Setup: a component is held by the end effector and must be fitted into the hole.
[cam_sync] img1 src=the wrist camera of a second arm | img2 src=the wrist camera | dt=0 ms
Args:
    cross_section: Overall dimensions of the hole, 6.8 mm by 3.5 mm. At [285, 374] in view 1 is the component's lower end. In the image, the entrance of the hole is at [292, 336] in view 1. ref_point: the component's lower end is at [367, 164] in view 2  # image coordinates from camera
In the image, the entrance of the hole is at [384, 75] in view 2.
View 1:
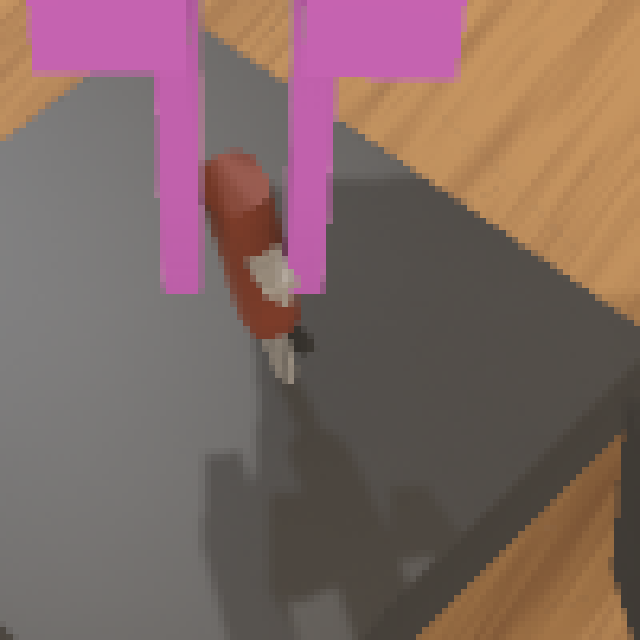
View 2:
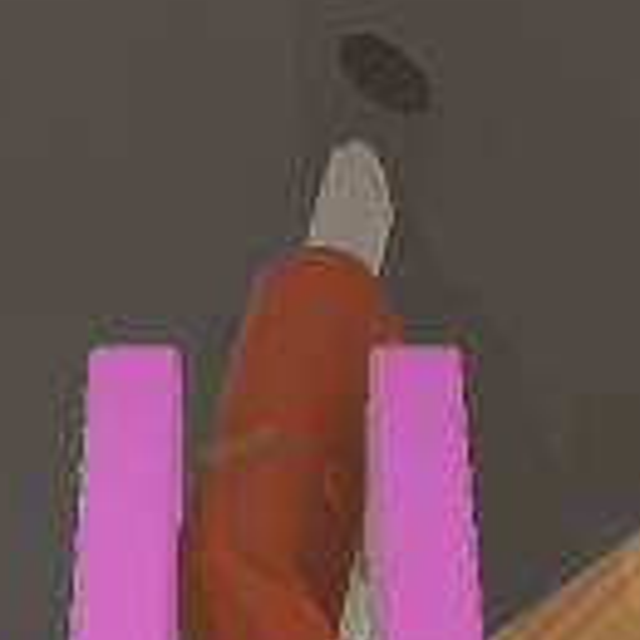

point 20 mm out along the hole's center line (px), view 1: [288, 236]
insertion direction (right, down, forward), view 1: [0.01, 0.55, 0.84]
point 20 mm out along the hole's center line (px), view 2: [377, 297]
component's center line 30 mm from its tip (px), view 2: [274, 519]
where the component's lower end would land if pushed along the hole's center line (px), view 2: [367, 161]
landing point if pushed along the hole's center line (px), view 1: [285, 375]
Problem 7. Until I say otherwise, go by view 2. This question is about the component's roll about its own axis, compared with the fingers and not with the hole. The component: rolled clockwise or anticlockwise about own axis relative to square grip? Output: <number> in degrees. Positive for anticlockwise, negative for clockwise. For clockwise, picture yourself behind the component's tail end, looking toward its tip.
+26.5
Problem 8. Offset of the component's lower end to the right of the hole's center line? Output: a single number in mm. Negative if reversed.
-0.8
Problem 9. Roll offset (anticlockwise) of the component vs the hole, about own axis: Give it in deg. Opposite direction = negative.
-20.5
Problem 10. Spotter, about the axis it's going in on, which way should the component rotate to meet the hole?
Counterclockwise
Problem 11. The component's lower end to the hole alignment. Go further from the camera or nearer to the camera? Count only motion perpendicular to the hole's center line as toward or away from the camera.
nearer
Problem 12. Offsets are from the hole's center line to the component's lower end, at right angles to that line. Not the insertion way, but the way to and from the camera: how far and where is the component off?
5.9 mm too far from the camera
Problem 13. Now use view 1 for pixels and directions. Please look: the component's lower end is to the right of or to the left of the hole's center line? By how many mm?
left, 1.1 mm
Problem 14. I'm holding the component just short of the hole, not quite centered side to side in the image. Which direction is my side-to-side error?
Leftward.
